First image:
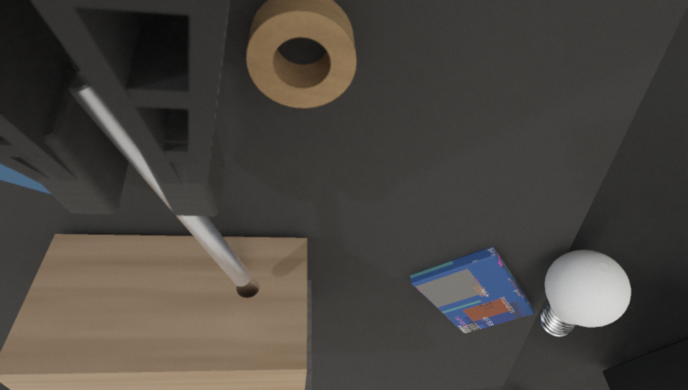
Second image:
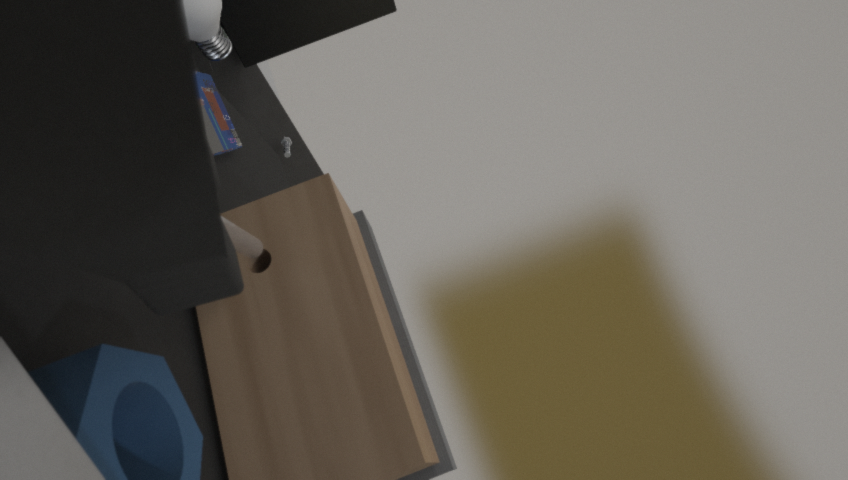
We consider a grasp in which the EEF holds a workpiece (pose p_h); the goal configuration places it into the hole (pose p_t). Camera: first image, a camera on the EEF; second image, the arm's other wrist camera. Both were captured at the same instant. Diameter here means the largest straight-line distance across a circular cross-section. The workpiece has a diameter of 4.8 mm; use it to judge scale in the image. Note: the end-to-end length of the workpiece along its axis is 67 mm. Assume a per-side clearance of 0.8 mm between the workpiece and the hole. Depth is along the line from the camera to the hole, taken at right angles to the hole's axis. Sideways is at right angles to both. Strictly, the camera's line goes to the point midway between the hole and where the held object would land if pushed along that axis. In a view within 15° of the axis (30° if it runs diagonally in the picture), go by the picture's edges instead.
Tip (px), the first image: [243, 278]
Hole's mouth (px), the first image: [247, 287]
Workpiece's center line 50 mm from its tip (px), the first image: [143, 156]
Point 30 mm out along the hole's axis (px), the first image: [240, 222]
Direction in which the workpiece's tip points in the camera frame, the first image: [0.16, 0.58, 0.80]
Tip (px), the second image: [253, 248]
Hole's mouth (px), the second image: [258, 260]
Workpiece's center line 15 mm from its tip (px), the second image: [233, 237]
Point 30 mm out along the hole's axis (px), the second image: [196, 208]
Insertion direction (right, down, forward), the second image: [0.12, 0.37, 0.92]
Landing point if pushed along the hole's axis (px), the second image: [266, 260]
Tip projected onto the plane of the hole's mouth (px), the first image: [245, 293]
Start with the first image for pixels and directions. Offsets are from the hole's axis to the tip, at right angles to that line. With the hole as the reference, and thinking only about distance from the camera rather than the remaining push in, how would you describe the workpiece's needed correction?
Further from the camera
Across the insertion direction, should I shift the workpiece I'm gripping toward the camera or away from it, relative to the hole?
I should shift it away from the camera.
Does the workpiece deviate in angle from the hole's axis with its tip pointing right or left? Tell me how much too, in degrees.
Right, 16 deg
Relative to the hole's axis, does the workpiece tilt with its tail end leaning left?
Yes
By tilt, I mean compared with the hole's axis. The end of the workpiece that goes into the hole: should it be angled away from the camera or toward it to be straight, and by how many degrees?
Toward the camera, 2°
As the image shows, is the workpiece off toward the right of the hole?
No
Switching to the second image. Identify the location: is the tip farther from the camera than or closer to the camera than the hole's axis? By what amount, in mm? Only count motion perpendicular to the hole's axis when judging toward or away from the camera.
Closer, 1.5 mm
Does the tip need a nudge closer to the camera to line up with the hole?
No
